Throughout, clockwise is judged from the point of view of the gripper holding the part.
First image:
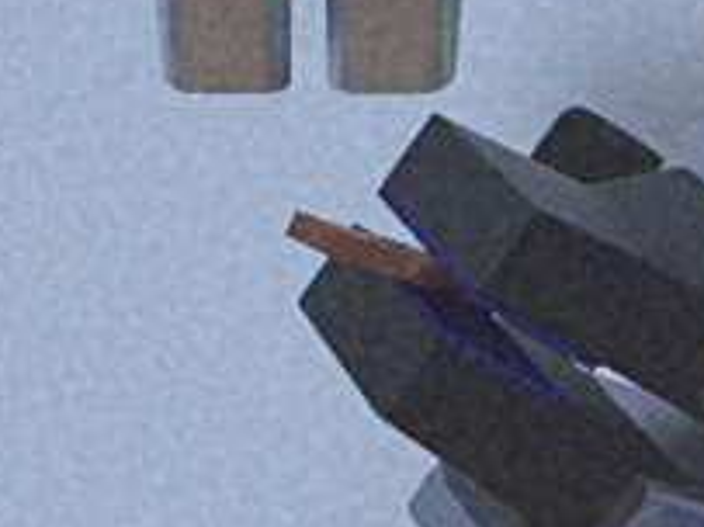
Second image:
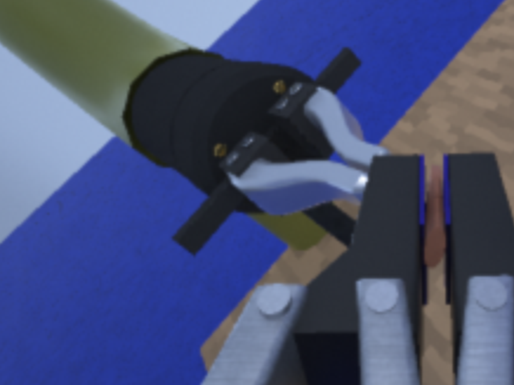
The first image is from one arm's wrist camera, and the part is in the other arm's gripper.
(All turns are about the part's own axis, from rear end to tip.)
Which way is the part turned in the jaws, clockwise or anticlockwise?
clockwise
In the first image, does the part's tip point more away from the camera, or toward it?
toward
